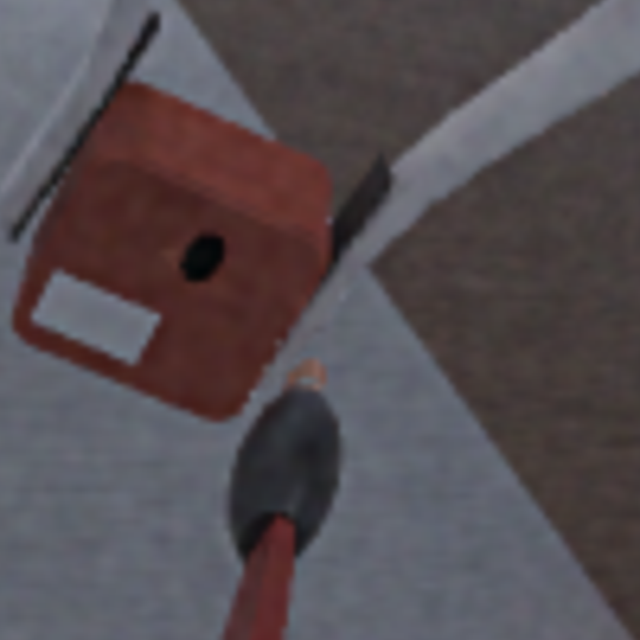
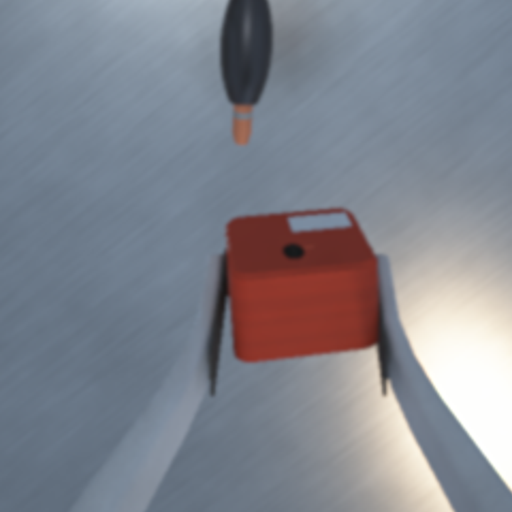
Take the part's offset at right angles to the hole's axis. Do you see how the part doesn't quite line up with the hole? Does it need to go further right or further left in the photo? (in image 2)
It needs to go further right.

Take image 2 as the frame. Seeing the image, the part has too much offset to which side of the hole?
The left

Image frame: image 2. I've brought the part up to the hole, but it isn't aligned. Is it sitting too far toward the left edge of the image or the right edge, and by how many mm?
The left edge, 8 mm

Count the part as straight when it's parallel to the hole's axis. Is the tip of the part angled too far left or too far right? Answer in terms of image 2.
Too far left

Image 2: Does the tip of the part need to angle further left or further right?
Further right

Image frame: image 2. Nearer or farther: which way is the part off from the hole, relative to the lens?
Nearer

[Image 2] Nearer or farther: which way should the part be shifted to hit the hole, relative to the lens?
Farther

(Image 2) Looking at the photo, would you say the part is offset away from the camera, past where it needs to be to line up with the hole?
No
